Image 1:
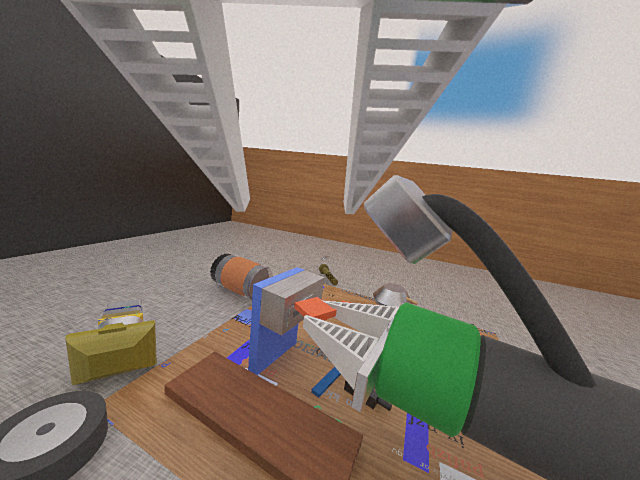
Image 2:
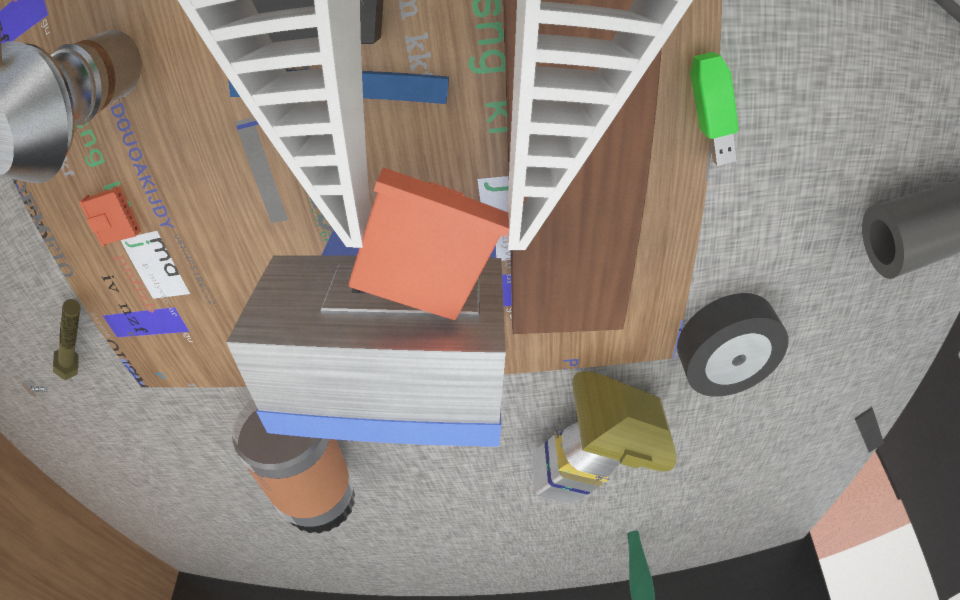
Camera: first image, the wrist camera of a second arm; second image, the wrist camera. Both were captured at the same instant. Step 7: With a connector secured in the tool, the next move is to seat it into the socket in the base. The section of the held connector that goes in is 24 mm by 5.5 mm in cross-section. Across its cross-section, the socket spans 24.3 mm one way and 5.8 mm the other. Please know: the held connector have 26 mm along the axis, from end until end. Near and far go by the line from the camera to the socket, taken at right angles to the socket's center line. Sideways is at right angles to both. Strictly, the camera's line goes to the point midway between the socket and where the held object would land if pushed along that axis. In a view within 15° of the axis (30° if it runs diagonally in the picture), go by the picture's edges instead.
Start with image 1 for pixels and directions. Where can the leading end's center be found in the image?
[306, 302]
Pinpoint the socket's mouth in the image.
[301, 309]
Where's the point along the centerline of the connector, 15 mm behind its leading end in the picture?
[316, 310]
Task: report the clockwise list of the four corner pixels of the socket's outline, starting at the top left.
[293, 312], [309, 302], [308, 307], [292, 318]
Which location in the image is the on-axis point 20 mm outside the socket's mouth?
[320, 318]
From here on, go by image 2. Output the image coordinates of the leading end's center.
[403, 296]
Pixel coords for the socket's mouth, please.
[402, 286]
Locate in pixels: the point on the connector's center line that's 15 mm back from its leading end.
[426, 242]
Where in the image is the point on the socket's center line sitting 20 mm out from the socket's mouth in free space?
[395, 212]
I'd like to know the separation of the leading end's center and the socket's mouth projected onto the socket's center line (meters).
0.005
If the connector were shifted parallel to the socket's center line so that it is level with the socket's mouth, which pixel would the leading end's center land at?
[405, 315]
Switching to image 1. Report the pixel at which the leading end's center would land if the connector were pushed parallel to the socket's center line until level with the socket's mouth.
[301, 300]
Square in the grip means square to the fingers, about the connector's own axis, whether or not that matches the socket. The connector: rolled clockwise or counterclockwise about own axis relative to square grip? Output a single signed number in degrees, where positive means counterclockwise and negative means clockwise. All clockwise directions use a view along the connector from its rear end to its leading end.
0
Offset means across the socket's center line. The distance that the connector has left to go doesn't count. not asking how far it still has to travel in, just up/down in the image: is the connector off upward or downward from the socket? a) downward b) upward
b
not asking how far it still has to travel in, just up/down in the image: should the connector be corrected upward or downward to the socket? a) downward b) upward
a
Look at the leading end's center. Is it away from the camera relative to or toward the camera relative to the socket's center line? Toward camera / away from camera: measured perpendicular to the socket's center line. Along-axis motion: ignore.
Toward
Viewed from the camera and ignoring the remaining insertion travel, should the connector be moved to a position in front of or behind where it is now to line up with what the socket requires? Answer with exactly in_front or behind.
behind
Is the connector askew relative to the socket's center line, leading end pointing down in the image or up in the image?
Up
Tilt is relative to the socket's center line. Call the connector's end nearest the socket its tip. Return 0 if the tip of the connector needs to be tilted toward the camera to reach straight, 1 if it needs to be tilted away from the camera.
0
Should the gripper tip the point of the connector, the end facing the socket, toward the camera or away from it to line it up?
Toward the camera
